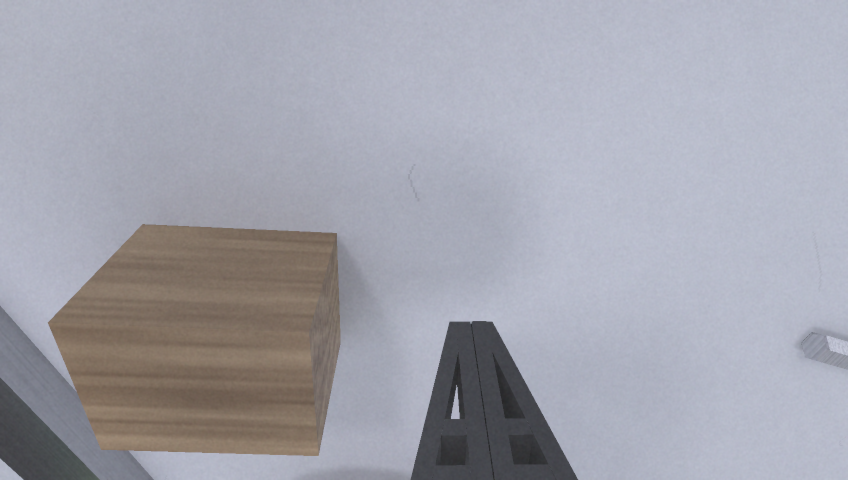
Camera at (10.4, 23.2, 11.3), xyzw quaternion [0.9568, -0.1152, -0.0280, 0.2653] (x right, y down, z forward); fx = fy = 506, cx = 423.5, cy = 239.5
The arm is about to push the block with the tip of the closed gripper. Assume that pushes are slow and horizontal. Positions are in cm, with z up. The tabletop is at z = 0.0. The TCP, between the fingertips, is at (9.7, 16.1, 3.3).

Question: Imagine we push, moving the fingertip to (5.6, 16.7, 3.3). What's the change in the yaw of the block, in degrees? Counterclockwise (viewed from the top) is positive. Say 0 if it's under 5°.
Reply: 7

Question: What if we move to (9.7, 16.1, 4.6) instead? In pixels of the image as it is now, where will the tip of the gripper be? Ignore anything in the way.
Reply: (476, 382)
